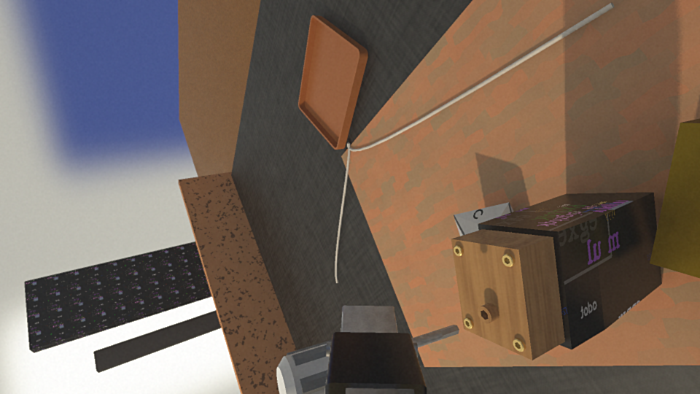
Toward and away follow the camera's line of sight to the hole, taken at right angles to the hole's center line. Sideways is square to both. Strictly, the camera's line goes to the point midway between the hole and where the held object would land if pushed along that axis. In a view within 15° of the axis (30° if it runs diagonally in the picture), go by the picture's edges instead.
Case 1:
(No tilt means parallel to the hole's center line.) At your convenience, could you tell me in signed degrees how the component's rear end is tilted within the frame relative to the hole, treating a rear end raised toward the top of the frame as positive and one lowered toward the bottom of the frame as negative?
+4°
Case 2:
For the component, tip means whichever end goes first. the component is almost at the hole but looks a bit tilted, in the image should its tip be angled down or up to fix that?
its tip should be angled up.
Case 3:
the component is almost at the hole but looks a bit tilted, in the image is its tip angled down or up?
its tip is angled down.
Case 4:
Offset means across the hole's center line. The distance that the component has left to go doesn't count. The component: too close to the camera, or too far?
Too far
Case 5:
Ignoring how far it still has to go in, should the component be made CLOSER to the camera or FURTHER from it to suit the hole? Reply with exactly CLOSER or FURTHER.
CLOSER
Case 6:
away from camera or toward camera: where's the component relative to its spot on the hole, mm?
away from camera, 2 mm
